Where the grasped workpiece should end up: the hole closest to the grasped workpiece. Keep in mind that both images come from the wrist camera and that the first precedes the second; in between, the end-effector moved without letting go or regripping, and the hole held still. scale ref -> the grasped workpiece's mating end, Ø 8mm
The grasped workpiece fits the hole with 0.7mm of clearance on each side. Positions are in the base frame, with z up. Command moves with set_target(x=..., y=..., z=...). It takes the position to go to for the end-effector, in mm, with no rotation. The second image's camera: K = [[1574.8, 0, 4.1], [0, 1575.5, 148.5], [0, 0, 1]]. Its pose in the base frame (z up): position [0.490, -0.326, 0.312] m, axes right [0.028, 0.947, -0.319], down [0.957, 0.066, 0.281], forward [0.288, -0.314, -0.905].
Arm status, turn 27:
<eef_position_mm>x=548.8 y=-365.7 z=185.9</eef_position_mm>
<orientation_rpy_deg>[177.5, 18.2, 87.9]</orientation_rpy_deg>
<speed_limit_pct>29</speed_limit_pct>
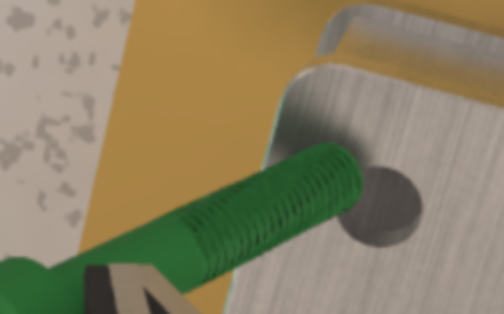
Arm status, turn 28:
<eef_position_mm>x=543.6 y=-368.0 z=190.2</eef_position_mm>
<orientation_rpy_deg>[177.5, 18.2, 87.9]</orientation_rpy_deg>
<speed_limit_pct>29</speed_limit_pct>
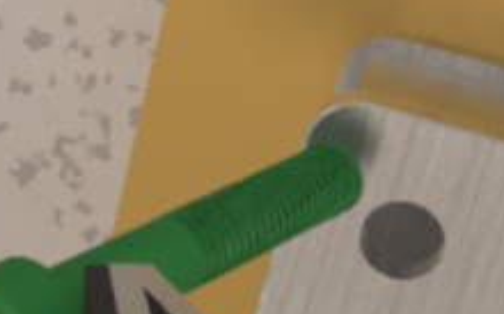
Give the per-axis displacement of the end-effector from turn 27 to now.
x=-5.2 y=-2.3 z=4.3
